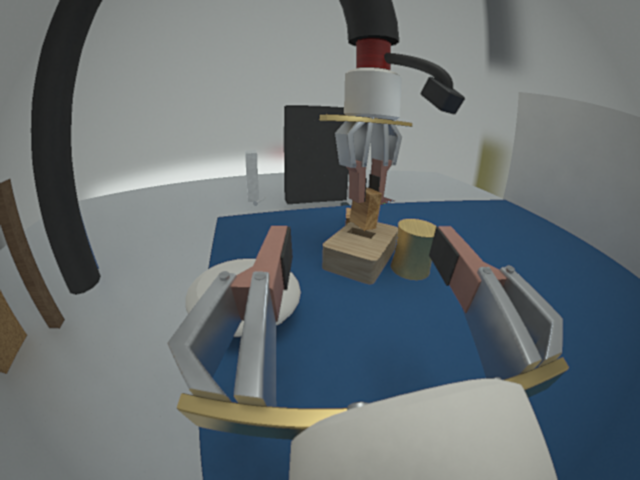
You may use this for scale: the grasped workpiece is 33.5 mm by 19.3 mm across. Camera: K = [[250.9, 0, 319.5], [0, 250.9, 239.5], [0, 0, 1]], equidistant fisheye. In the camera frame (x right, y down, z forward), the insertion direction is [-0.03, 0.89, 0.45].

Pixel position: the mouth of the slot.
[361, 232]
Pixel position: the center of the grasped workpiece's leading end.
[362, 224]
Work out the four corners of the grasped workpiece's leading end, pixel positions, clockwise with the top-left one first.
[349, 221], [360, 219], [375, 228], [364, 230]
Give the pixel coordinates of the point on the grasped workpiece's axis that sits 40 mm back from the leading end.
[366, 195]
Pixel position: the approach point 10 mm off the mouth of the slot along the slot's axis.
[362, 225]
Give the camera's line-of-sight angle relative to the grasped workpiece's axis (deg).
69 degrees
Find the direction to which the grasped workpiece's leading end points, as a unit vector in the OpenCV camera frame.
[-0.08, 0.90, 0.43]
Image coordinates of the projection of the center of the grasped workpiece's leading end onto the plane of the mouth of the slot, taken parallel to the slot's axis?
[361, 231]
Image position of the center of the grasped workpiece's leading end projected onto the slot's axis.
[362, 225]
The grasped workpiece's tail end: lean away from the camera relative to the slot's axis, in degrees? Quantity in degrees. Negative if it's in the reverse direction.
2
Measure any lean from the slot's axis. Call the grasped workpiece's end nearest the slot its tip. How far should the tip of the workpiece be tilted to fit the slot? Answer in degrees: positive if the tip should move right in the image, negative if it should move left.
+3°
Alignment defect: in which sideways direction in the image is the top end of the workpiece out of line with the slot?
Right
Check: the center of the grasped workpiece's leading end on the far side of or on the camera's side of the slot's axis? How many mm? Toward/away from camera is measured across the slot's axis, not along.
Can't tell exactly from this view: somewhere between 9.0 mm to the camera's side and 5.0 mm to the far side. A closer look or another angle would help.
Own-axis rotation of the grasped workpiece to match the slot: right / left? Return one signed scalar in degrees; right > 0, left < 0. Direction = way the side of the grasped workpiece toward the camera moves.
31
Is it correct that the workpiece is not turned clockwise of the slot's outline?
No
